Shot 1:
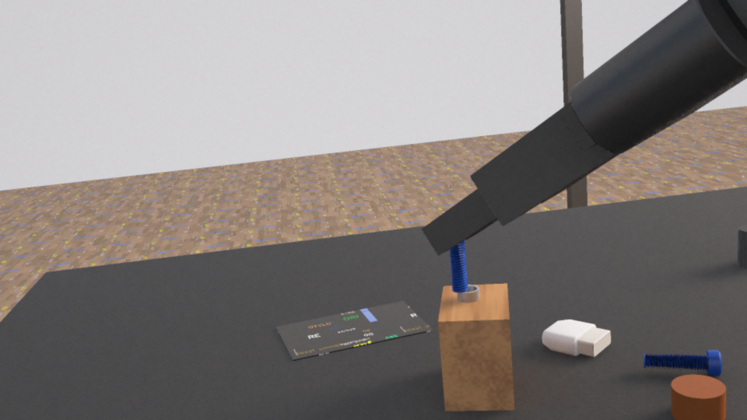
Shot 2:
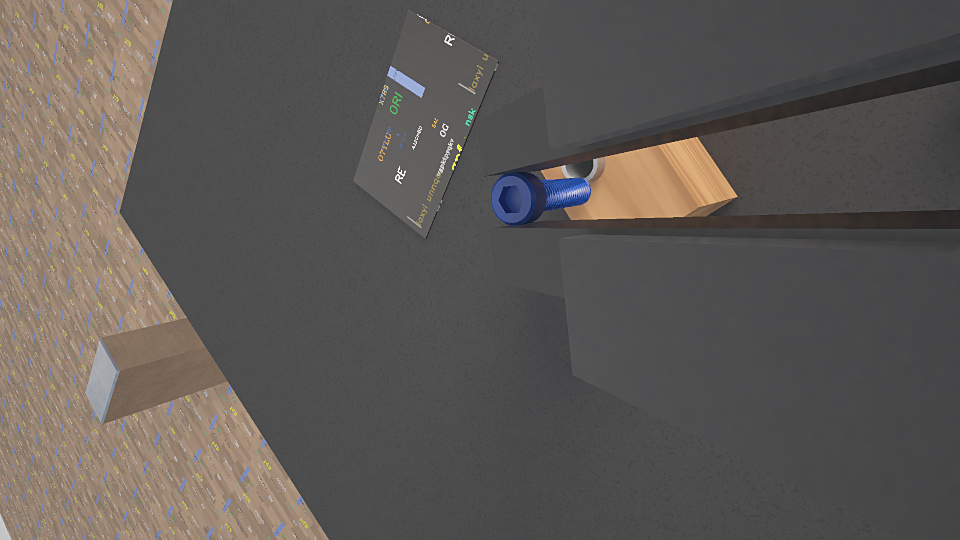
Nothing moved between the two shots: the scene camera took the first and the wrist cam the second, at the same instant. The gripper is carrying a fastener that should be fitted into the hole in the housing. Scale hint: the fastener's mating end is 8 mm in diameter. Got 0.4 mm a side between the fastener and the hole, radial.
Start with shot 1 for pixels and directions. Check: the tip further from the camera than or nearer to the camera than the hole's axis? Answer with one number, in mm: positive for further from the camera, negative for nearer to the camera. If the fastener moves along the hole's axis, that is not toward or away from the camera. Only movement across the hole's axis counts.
-6.6
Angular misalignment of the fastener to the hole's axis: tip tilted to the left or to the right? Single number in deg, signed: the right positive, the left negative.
0
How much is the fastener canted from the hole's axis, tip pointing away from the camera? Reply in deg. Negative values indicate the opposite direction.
0
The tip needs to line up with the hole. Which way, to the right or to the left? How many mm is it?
4.0 mm right
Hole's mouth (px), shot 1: (468, 288)
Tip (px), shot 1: (459, 290)
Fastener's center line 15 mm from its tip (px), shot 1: (457, 261)
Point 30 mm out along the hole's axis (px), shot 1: (464, 230)
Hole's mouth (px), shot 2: (579, 163)
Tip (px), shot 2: (578, 191)
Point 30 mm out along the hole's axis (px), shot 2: (524, 165)
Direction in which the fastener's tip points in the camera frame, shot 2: [0.58, -0.16, 0.80]
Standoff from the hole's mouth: 1.9 mm
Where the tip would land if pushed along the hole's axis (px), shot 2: (581, 191)
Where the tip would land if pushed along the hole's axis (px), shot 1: (460, 294)
